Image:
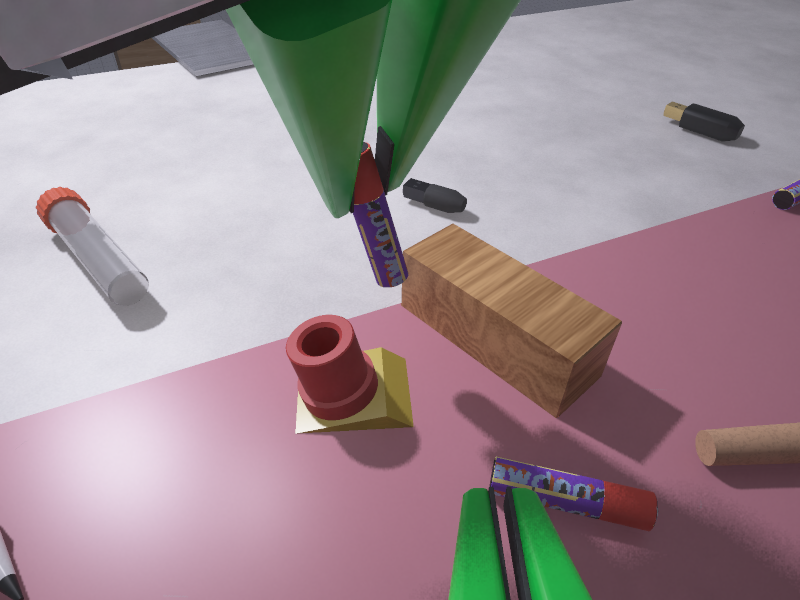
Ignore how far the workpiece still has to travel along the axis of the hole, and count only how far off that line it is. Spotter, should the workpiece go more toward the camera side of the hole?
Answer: Yes
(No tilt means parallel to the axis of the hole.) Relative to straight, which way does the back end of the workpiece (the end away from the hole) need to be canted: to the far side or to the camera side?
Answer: Camera side
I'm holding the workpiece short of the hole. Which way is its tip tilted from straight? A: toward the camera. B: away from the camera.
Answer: A
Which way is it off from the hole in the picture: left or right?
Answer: Right
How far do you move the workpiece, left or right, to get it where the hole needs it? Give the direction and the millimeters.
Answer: 27 mm left
